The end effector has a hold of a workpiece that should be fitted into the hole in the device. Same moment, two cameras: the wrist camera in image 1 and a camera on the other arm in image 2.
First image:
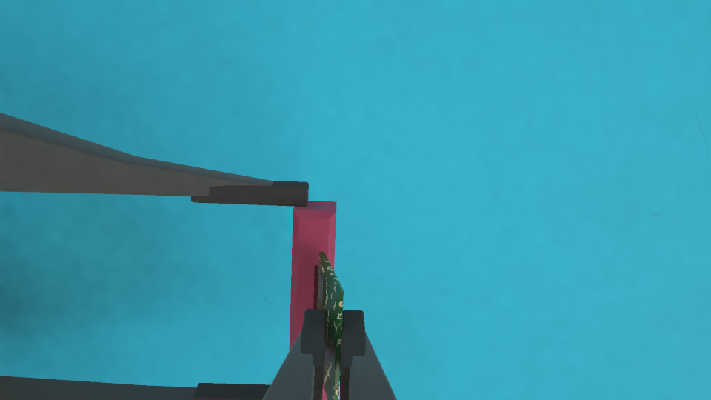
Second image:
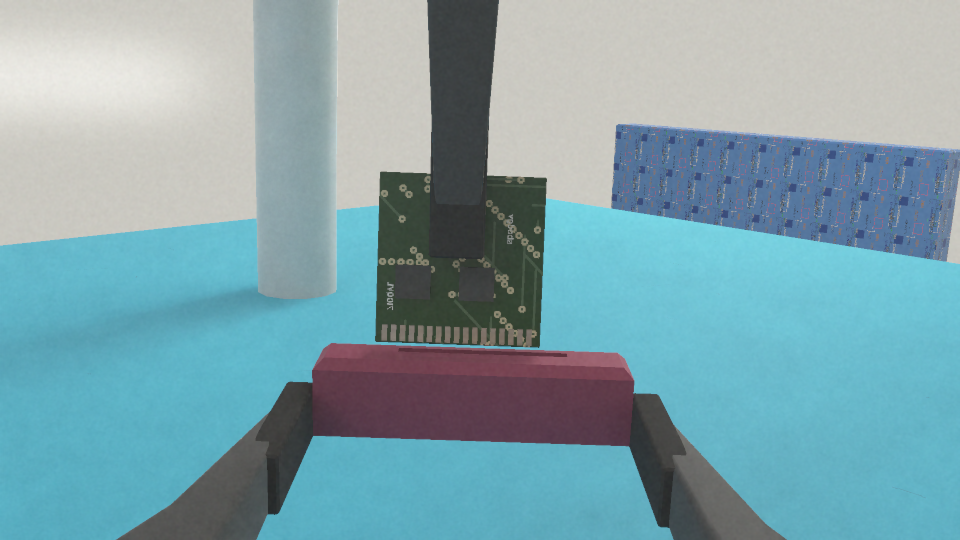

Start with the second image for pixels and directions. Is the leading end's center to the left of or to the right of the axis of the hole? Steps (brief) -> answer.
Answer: Leading end at (457, 344), hole at (482, 352)
Gap along the axis ≈ 1.4 mm
Pushed straight in, it lands at (457, 350)
Its miss has a component of 25.6 px left
Scale that way ≈ 4.5 px/mm
Offset = 25.6 / 4.5 = 5.7 mm
Final answer: left
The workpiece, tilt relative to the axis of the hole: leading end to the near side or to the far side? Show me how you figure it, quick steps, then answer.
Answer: If it were straight, the workpiece would be seen about 71° from end-on
It's seen about 81° from end-on
Its back end leans 81 - 71 = 10° to the far side, so its leading end points to the near side
Final answer: near side
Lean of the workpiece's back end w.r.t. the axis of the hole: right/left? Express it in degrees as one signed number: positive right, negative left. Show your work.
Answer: Leading end at (457, 344)
10 mm back along its center line: (459, 299)
If it were straight, that would be at (458, 301)
The difference has a component of 0.2 px right
At about 4.53 px/mm, that's 0.2 / 4.53 = 0.0 mm
Its back end leans asin(0.0 / 10) = 0° that way
Final answer: 0
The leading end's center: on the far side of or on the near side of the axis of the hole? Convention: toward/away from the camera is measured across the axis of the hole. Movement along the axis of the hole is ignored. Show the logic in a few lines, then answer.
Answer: The second image: leading end at (457, 344), hole at (482, 352)
The first image: leading end at (319, 305), hole at (316, 319)
Let g be the gap along the axis, d the offset away from the second image's camera, and s the offset to the right in the second image
s ≈ -5.7 mm
In the second image it looks 1.6 mm out along the axis: 0.94 g + 0.33 d = 1.6
In the first image it looks 0.5 mm across the axis (right is positive): 1.0 d + 0.07 s = 0.5
Solving: g = 1.4 mm, d = 0.9 mm
Final answer: far side
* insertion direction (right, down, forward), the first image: [-0.02, -0.20, 0.98]
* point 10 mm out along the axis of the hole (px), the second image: (484, 309)
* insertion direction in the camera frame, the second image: [-0.03, 0.97, 0.25]
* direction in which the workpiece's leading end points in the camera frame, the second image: [-0.04, 1.00, 0.08]
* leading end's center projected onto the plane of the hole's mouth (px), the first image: (319, 303)
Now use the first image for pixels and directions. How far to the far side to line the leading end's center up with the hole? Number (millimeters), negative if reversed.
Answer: 5.7
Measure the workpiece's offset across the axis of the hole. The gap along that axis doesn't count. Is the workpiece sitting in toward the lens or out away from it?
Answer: in
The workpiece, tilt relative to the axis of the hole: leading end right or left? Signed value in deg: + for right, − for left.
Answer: -10
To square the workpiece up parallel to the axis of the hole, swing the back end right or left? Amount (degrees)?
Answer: left, 10°
